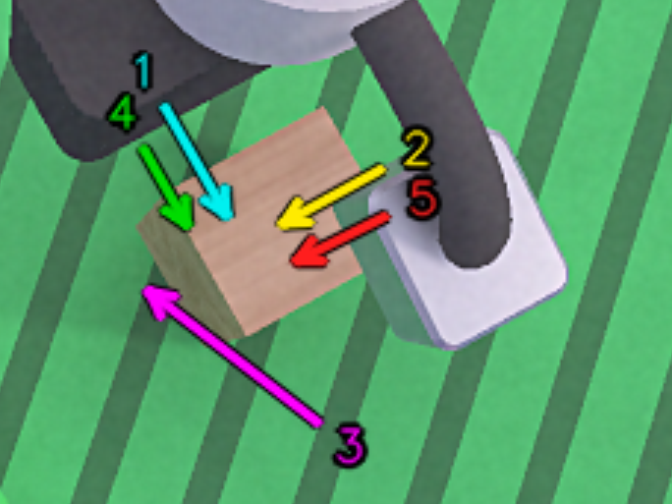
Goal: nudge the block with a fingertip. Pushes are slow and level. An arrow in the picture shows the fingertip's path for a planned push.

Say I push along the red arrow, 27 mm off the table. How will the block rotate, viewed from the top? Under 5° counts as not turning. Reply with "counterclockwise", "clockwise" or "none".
clockwise
